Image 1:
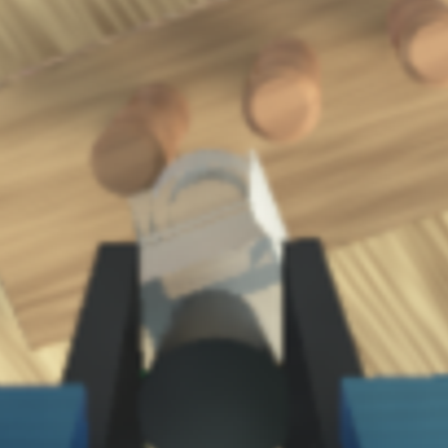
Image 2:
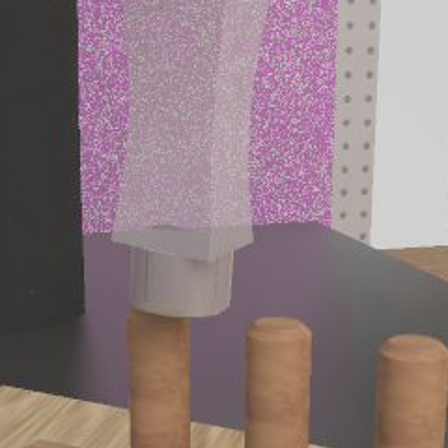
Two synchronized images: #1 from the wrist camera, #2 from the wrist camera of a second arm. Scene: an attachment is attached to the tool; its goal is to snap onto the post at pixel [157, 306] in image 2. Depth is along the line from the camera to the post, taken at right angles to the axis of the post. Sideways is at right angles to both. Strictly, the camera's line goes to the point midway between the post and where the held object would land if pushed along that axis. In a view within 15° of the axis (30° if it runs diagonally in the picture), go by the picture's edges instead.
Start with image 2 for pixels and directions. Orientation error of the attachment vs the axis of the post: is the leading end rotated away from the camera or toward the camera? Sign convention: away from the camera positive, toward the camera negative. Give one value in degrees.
4.1
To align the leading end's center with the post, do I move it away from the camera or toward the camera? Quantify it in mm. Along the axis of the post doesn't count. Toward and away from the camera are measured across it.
away, 13 mm
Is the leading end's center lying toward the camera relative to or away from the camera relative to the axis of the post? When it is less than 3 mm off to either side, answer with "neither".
toward
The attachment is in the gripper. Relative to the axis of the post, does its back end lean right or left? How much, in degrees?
right, 3.7°
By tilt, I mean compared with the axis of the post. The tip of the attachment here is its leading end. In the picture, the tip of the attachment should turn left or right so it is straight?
right
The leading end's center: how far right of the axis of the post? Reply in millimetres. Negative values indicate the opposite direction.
4
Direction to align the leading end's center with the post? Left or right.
left
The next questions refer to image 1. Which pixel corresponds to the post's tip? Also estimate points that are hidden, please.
[126, 163]
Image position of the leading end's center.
[210, 206]
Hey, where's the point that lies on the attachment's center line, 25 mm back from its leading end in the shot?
[211, 258]
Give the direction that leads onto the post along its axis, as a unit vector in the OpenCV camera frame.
[0.07, -0.26, 0.96]
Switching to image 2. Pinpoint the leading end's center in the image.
[179, 302]
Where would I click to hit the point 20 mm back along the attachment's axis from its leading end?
[186, 183]
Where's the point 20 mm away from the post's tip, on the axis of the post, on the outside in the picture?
[155, 195]
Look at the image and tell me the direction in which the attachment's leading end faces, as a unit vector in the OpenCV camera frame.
[-0.07, 0.93, 0.37]
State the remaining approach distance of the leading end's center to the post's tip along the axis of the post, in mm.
4 mm
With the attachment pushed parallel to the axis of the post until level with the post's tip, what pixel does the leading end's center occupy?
[180, 325]
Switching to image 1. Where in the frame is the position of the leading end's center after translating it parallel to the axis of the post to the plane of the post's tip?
[212, 198]
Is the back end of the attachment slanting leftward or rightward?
It slants rightward.
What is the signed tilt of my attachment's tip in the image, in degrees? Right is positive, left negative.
-4.8°
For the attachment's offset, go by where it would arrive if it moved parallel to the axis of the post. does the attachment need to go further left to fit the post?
yes
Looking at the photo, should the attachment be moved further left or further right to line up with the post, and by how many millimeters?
Further left, 14 mm
